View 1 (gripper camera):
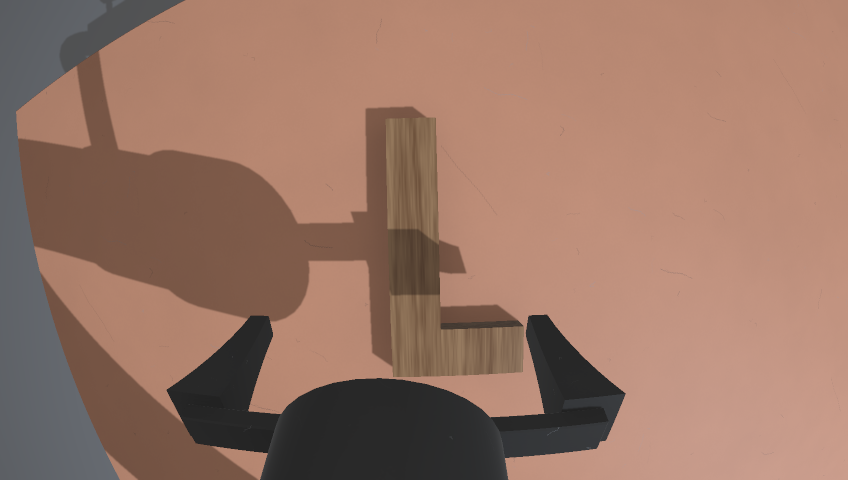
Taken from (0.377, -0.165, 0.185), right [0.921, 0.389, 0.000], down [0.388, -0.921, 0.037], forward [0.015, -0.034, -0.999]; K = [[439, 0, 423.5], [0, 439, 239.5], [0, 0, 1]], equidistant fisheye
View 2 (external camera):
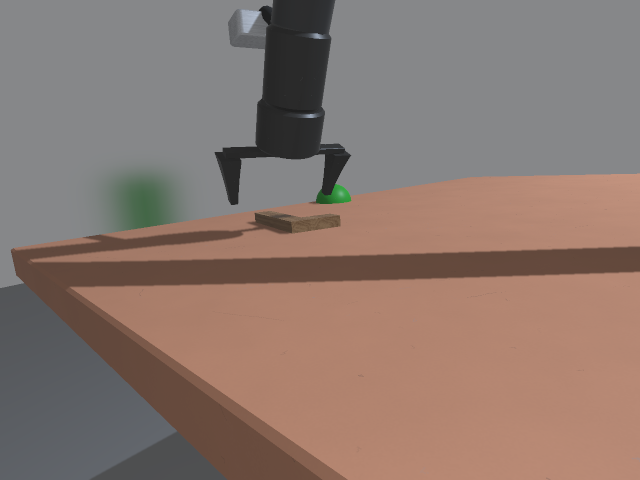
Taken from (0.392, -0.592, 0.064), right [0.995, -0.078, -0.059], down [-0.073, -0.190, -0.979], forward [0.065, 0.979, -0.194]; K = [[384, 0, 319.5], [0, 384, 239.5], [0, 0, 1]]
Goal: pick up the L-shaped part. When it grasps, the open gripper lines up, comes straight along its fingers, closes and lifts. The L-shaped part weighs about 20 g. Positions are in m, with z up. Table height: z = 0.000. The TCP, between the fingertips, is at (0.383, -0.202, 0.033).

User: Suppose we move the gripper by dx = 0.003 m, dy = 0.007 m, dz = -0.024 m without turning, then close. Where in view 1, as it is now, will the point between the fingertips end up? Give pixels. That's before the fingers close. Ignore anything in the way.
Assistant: (413, 301)

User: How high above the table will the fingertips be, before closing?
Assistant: 0.009 m

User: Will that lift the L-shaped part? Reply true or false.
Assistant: true

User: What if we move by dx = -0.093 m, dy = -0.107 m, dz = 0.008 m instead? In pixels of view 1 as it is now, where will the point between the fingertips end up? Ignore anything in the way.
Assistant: (119, 447)

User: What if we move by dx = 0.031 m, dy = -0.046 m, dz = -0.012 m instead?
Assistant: (427, 446)

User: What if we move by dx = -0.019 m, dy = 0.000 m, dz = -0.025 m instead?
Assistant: (357, 294)

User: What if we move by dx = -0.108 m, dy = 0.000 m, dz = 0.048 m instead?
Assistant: (70, 210)
